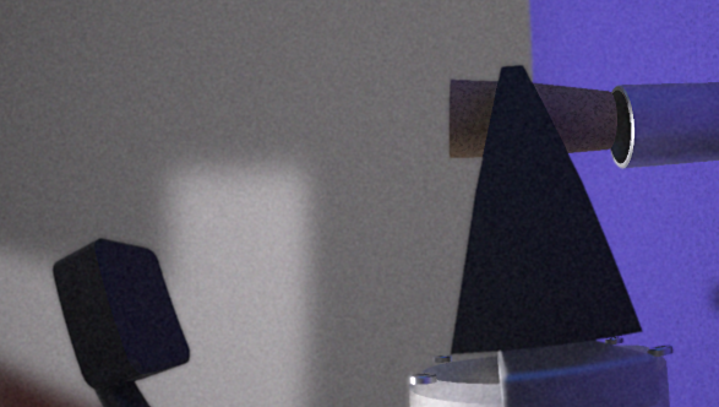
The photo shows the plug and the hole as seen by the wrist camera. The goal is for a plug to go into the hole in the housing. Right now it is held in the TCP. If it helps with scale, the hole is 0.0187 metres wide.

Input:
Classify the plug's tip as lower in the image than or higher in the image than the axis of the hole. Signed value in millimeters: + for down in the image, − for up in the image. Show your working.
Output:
Tip at [607, 120], hole at [618, 126]
Gap along the axis ≈ 2.6 mm
Pushed straight in, it lands at [617, 119]
Its miss has a component of 6.9 px up in the image
Scale that way ≈ 3.94 px/mm
Offset = 6.9 / 3.94 = 1.8 mm
Answer: -1.8
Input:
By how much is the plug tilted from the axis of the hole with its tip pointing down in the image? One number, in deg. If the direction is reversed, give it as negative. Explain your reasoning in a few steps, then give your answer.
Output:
Tip at [607, 120]
30 mm back along its center line: [490, 119]
If it were straight, that would be at [490, 126]
The difference has a component of 6.9 px up in the image
At about 4.06 px/mm, that's 6.9 / 4.06 = 1.7 mm
Its back end leans asin(1.7 / 30) = 3° that way, so its tip points down in the image
Answer: 3
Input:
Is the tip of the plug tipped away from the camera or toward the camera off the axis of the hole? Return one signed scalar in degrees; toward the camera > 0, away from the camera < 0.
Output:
-1
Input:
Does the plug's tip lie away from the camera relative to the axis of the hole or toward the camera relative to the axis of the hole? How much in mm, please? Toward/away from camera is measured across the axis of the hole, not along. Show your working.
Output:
Tip at [607, 120], hole at [618, 126]
Gap along the axis ≈ 2.6 mm
Pushed straight in, it lands at [617, 119]
Its miss has a component of 0.8 px away from the camera
Scale that way ≈ 1.22 px/mm
Offset = 0.8 / 1.22 = 0.7 mm
Answer: away, 0.7 mm
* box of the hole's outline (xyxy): [607, 90, 630, 163]
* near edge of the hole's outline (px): [630, 126]
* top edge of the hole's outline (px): [616, 90]
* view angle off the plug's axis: 72°
